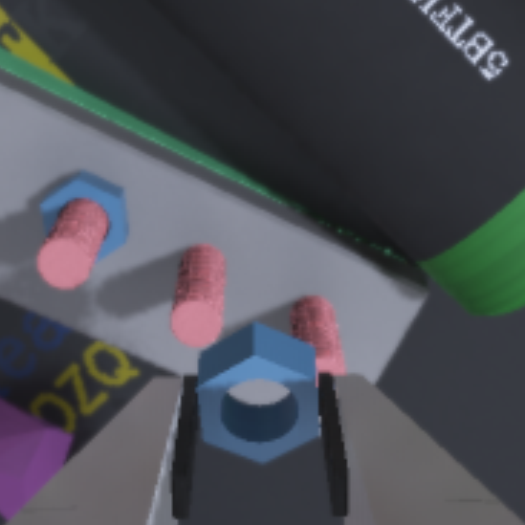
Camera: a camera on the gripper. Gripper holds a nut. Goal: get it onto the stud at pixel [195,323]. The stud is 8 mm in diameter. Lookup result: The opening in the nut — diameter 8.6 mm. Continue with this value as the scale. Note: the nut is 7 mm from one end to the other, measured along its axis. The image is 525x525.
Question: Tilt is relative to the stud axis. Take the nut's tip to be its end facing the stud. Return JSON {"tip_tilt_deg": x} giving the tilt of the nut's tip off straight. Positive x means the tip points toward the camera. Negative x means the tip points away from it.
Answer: {"tip_tilt_deg": 11}

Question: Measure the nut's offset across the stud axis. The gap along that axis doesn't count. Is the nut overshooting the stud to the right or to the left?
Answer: right

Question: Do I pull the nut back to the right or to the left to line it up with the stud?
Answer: left

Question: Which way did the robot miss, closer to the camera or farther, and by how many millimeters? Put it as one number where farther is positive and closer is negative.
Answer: -9 mm

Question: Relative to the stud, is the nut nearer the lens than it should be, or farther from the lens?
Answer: Nearer
